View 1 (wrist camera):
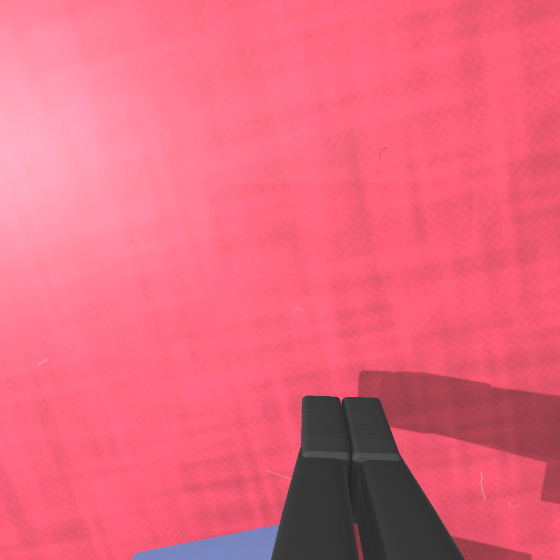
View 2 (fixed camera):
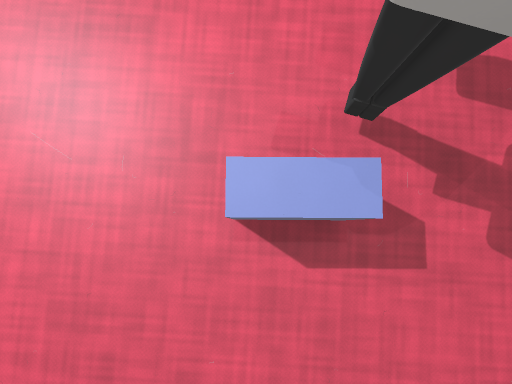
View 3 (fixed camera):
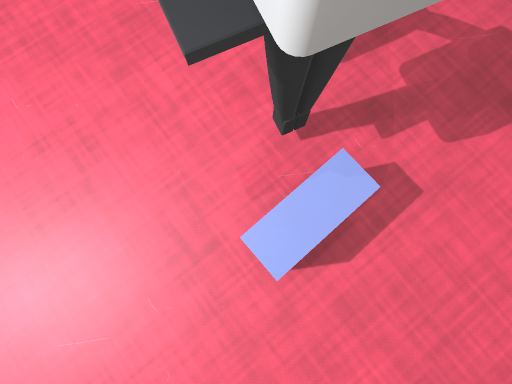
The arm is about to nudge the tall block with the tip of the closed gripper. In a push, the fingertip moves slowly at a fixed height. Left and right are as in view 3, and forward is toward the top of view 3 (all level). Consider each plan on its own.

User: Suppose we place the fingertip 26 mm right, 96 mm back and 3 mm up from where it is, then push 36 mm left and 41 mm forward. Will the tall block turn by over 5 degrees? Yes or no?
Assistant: Yes

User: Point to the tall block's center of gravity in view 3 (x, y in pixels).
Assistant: (301, 219)

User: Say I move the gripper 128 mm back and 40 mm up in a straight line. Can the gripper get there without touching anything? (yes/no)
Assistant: no
